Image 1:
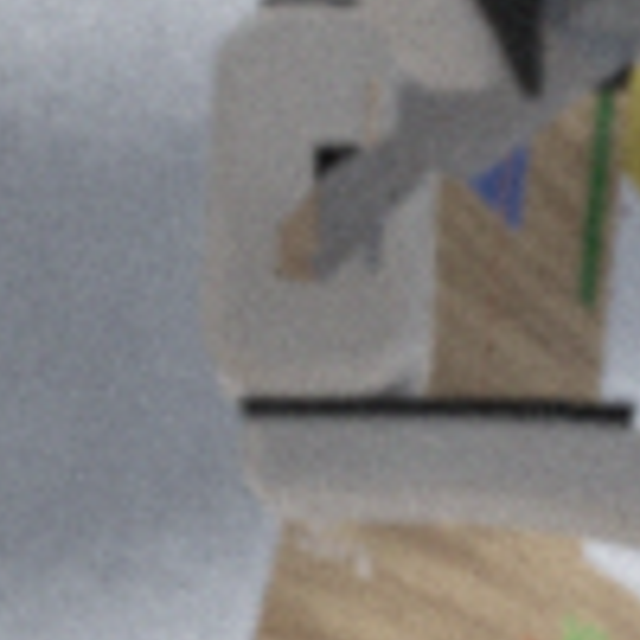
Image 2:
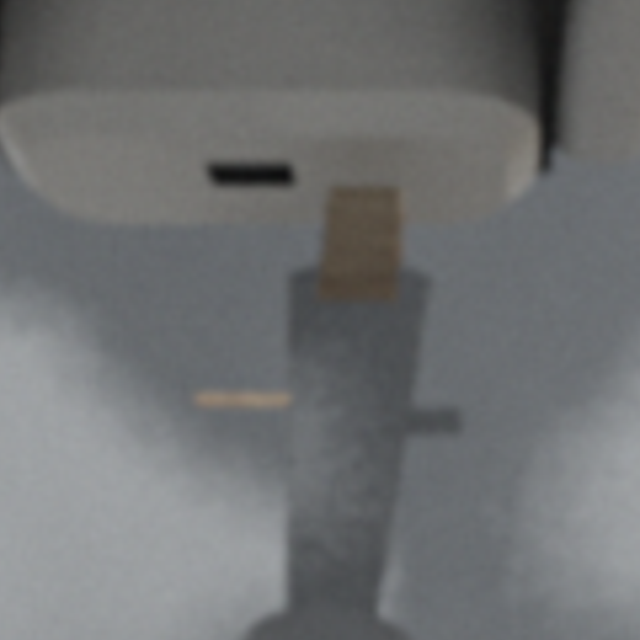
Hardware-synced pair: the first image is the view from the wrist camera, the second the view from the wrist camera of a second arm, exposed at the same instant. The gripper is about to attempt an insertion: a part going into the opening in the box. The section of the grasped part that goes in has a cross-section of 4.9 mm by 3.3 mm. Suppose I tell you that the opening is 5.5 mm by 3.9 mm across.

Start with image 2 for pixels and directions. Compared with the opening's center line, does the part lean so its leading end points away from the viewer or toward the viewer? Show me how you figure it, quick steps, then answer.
If it were straight, the part would be seen about 68° from end-on
It's seen about 46° from end-on
Its back end leans 68 - 46 = 22° toward the viewer, so its leading end points away from the viewer
Final answer: Away
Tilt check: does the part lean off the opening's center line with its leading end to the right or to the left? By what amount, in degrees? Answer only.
Right, 3°
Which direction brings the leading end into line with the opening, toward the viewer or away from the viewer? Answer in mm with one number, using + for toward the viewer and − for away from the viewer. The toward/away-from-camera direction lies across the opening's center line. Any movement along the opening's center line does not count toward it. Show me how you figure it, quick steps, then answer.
Image 2: leading end at (366, 202), opening at (250, 174)
Image 1: leading end at (296, 252), opening at (337, 174)
Let g be the gap along the axis, d the offset away from image 2's camera, and s the offset to the right in image 2
s ≈ 7.5 mm
In image 2 it looks 1.4 mm out along the axis: 0.92 g + 0.39 d - 0.01 s = 1.4
In image 1 it looks -4.1 mm across the axis (right is positive): -0.96 d - 0.27 s = -4.1
Solving: g = 0.7 mm, d = 2.2 mm
Final answer: 2.2
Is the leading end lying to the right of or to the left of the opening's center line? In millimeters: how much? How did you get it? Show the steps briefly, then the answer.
Leading end at (366, 202), opening at (250, 174)
Gap along the axis ≈ 0.8 mm
Pushed straight in, it lands at (366, 191)
Its miss has a component of 116.5 px to the right
Scale that way ≈ 15.53 px/mm
Offset = 116.5 / 15.53 = 7.5 mm
Final answer: Right, 7.5 mm
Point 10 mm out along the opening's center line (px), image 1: (331, 132)
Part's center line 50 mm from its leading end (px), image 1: (555, 29)
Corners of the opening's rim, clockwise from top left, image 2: (203, 161), (290, 161), (297, 186), (212, 186)
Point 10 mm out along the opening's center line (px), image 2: (244, 322)
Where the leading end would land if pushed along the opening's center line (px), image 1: (297, 255)
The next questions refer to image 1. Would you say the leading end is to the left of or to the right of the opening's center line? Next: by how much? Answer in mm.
Left, 4.3 mm
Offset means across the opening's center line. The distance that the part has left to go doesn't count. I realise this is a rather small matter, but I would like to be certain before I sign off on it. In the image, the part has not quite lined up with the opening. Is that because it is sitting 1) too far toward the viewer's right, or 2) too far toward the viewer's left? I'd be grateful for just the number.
2
